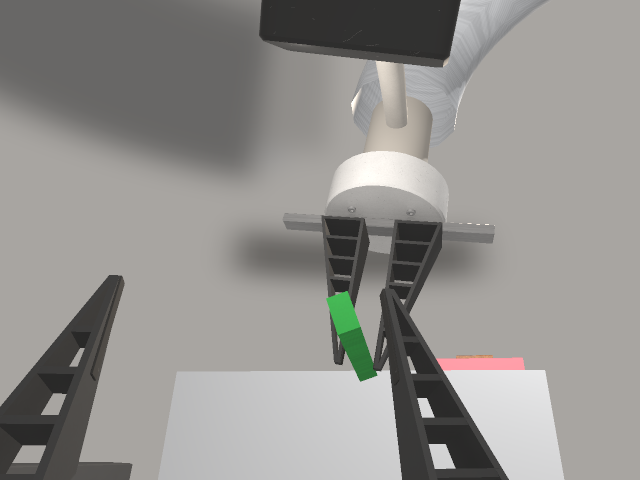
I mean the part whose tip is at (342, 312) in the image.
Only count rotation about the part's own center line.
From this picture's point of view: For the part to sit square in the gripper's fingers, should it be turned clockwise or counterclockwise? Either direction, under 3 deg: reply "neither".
clockwise
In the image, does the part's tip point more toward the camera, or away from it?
toward
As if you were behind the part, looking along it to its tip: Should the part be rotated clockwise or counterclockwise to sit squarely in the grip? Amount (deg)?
counterclockwise, 28.8 deg
